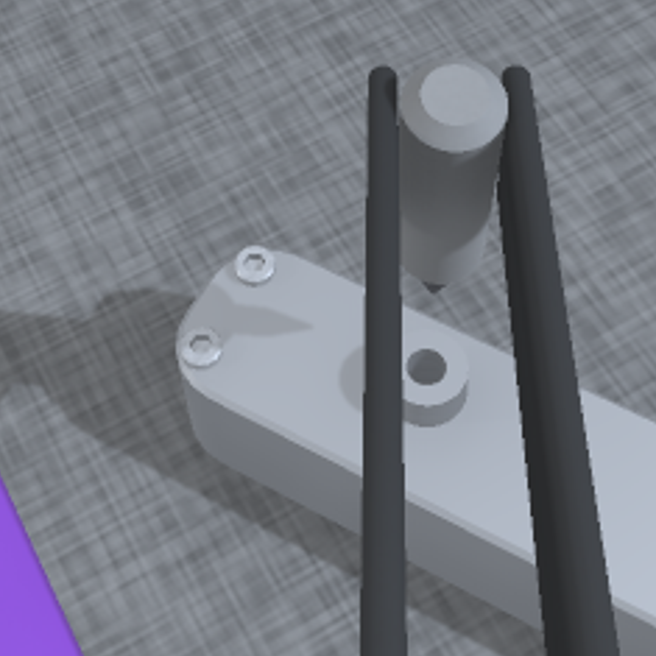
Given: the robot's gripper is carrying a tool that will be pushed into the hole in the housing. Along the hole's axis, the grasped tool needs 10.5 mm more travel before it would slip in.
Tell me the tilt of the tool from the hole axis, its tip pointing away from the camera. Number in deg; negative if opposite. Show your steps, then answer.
If it were straight, the tool would be seen about 30° from end-on
It's seen about 22° from end-on
Its upper end leans 30 - 22 = 8° closer to the camera, so its tip points farther from the camera
=> 8
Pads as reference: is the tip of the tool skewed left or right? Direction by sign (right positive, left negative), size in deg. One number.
-1
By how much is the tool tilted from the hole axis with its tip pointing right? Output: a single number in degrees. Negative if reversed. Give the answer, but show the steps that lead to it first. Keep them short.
Tip at (432, 292)
50 mm back along its center line: (453, 112)
If it were straight, that would be at (440, 61)
The difference has a component of 13.9 px right
At about 9.39 px/mm, that's 13.9 / 9.39 = 1.5 mm
Its upper end leans asin(1.5 / 50) = 2° that way, so its tip points left
=> -2
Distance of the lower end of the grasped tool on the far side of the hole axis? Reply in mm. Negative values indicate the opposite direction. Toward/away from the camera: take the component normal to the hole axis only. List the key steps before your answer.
Tip at (432, 292), hole at (426, 367)
Gap along the axis ≈ 10.5 mm
Pushed straight in, it lands at (431, 331)
Its miss has a component of 36.3 px farther from the camera
Scale that way ≈ 6.67 px/mm
Offset = 36.3 / 6.67 = 5.4 mm
=> 5.4
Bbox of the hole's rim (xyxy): [406, 349, 446, 385]
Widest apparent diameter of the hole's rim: 40 px
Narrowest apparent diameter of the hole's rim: 36 px
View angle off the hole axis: 27°
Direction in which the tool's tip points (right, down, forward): [0.04, 0.53, 0.85]
